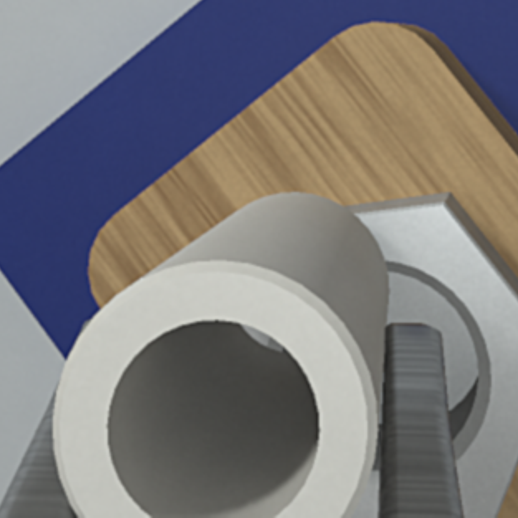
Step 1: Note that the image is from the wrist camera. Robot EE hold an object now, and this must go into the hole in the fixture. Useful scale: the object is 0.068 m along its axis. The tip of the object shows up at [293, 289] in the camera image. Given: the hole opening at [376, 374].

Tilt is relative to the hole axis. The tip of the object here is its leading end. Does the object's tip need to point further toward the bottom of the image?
No

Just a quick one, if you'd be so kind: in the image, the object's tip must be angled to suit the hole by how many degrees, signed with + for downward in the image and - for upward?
-3°

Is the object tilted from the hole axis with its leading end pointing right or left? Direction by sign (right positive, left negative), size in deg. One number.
-7

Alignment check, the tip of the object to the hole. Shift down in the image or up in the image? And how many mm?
down, 13.0 mm
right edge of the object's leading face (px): [389, 289]
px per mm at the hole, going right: 6.8
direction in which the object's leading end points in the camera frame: [0.01, 0.07, 1.00]
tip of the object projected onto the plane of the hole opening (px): [300, 282]
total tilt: 8°
